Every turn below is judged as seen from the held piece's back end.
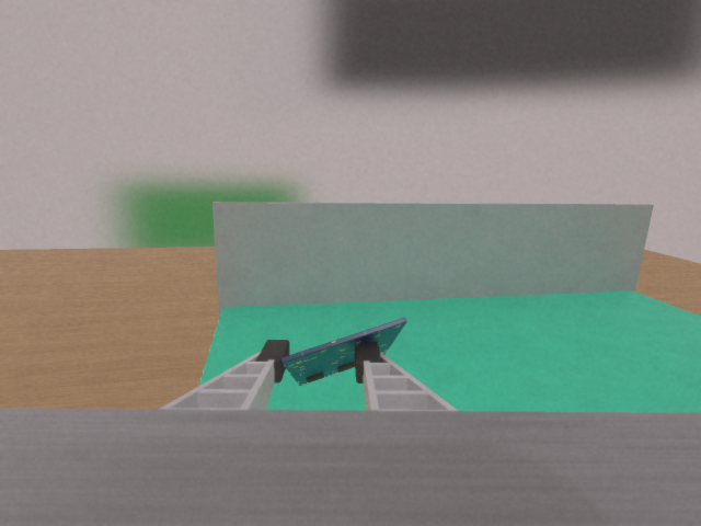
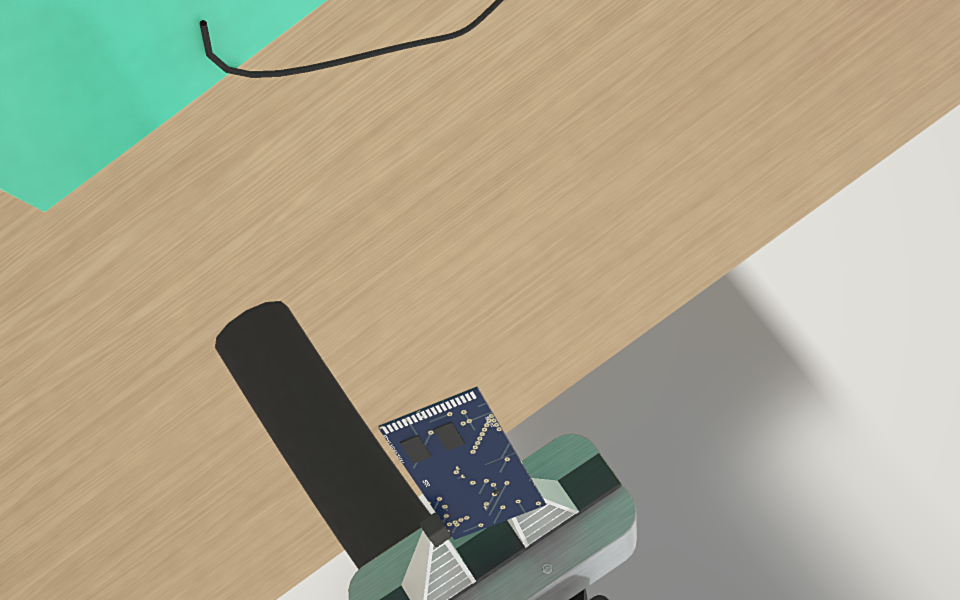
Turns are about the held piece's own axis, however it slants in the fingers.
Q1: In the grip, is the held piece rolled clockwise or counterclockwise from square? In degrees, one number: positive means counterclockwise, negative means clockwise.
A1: 19.0
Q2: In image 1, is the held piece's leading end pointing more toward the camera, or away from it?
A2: Away
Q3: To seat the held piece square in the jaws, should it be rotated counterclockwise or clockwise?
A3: Clockwise
